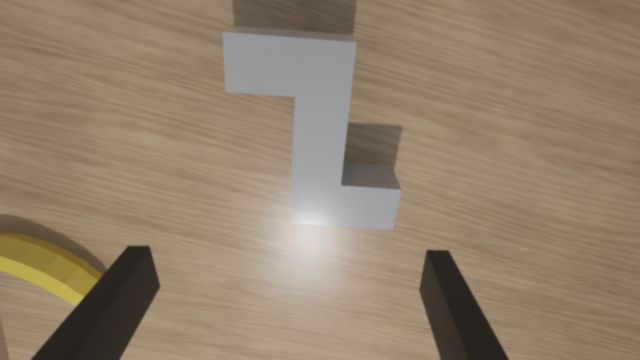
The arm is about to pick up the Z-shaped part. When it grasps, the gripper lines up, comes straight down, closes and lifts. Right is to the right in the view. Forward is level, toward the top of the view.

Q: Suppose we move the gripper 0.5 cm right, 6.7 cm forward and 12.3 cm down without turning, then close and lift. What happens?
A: The fingers miss it, and close on air.

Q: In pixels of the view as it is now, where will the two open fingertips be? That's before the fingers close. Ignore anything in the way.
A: [236, 7] and [392, 8]

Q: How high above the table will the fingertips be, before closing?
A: 1.2 cm

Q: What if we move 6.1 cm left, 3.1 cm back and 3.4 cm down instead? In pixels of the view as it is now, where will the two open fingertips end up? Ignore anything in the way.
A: [63, 267] and [251, 270]

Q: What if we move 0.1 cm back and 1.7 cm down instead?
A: [176, 235] and [410, 239]

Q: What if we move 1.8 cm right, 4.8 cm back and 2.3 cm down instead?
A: [244, 317] and [436, 320]
